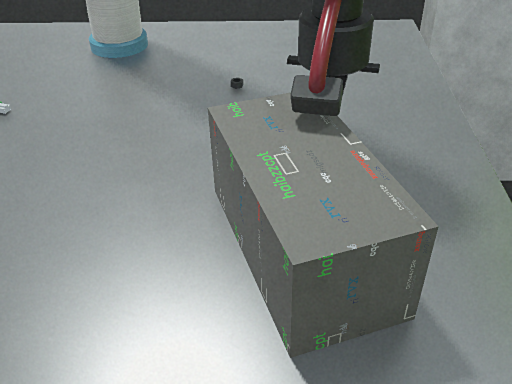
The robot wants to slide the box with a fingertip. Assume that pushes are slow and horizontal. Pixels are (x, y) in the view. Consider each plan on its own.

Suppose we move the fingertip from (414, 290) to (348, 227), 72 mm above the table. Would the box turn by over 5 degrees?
No

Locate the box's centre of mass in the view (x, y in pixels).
(302, 205)

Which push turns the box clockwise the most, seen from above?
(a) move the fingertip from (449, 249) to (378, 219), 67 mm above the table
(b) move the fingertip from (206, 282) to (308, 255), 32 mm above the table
(a)
